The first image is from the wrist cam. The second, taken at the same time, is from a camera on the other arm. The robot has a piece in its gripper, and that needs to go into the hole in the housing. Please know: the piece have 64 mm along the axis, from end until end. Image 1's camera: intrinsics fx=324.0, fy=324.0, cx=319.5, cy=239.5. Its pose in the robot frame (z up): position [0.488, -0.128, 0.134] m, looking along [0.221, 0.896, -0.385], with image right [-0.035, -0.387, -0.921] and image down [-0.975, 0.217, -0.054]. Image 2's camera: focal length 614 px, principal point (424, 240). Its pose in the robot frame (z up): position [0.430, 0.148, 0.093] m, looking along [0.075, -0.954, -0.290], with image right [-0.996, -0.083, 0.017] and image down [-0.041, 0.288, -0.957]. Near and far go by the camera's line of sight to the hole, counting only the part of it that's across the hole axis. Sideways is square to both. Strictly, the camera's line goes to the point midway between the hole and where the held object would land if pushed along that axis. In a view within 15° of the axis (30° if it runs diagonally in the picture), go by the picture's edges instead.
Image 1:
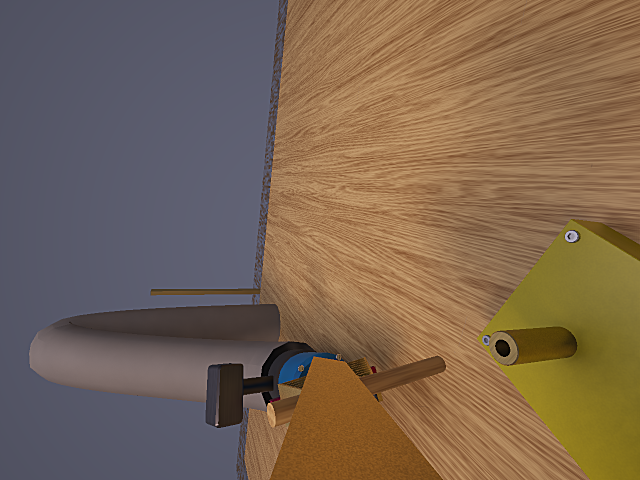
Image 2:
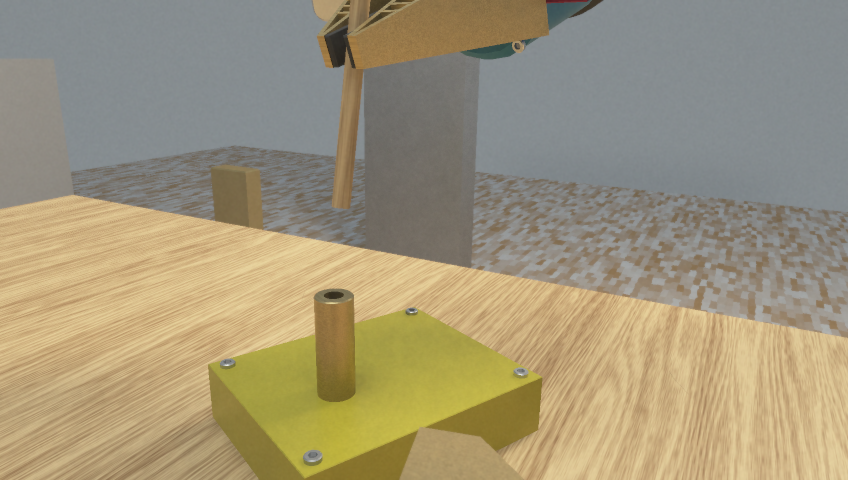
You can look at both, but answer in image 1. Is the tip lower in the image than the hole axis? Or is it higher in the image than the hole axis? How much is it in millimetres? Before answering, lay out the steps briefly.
Tip at (439, 364), hole at (502, 348)
Gap along the axis ≈ 29.9 mm
Pushed straight in, it lands at (498, 356)
Its miss has a component of 8.4 px toward the bottom of the picture
Scale that way ≈ 2.81 px/mm
Offset = 8.4 / 2.81 = 3.0 mm
Answer: 3.0 mm lower
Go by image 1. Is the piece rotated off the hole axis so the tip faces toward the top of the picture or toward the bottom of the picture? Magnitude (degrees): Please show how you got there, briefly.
Tip at (439, 364)
50 mm back along its center line: (318, 400)
If it were straight, that would be at (307, 379)
The difference has a component of 21.2 px toward the bottom of the picture
At about 3.83 px/mm, that's 21.2 / 3.83 = 5.5 mm
Its tail end leans asin(5.5 / 50) = 6° that way, so its tip points toward the top of the picture
Answer: 6° up
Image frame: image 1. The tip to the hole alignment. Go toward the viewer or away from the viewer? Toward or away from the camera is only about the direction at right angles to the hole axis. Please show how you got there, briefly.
Image 1: tip at (439, 364), hole at (502, 348)
Image 2: tip at (340, 207), hole at (333, 295)
Let g be the gap along the axis, d the offset away from image 1's camera, and s the offset downward in image 1
s ≈ 3.0 mm
In image 1 it looks 21.2 mm out along the axis: 0.64 g + 0.77 d - 0.01 s = 21.2
In image 2 it looks 26.6 mm out along the axis: 0.93 g - 0.37 d - 0.02 s = 26.6
Solving: g = 29.8 mm, d = 2.8 mm
Answer: Toward
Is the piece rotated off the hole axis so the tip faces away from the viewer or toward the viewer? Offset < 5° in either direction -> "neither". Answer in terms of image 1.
Away
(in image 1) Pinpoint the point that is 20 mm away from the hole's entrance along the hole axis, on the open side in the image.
(463, 352)
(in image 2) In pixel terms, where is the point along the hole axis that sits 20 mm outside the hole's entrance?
(332, 235)
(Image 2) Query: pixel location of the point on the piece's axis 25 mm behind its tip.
(348, 124)
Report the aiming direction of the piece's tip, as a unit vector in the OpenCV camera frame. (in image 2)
[-0.12, 0.98, 0.17]
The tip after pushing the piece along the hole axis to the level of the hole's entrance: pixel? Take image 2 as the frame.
(342, 298)
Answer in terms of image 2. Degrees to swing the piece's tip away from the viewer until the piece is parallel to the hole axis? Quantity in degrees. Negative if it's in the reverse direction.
6
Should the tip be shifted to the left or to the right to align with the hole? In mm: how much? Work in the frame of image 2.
2.9 mm left
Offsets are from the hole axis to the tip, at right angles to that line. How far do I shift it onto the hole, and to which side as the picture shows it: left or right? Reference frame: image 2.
2.9 mm to the left
